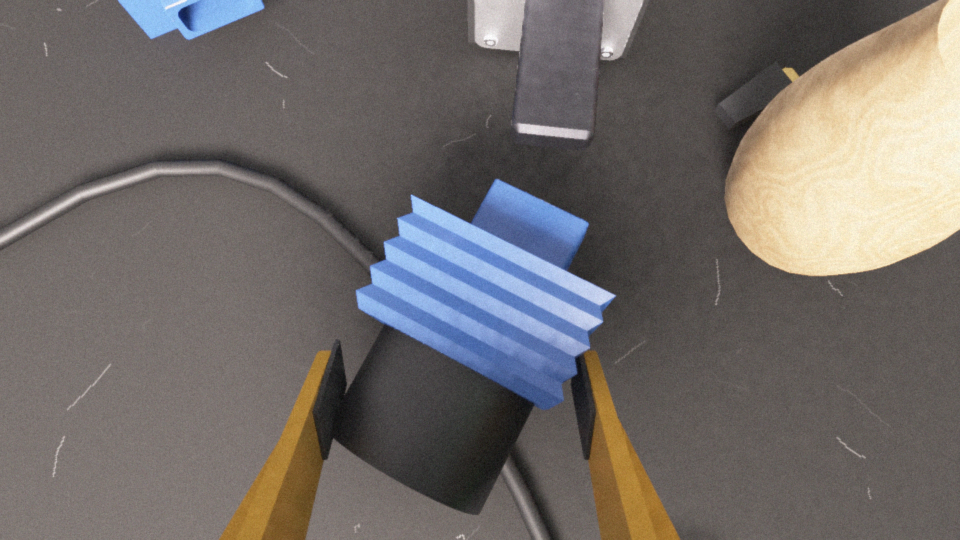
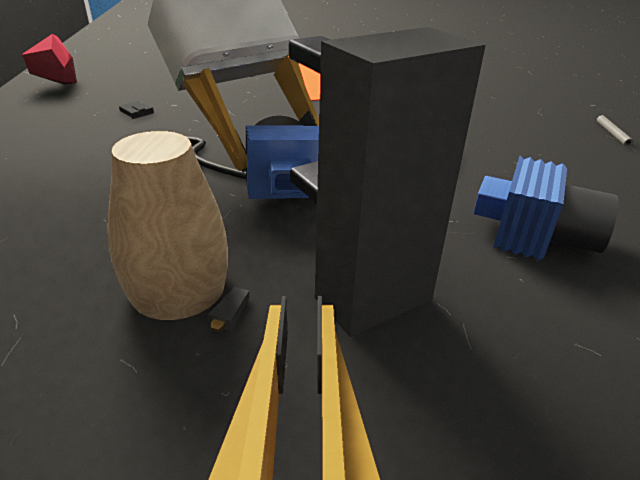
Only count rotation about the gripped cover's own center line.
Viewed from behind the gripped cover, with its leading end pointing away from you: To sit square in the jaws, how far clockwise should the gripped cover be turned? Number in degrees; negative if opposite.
+4
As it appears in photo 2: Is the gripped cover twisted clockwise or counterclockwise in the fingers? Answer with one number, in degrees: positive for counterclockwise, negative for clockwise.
-4
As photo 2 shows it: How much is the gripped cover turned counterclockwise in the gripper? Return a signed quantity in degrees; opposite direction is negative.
-4
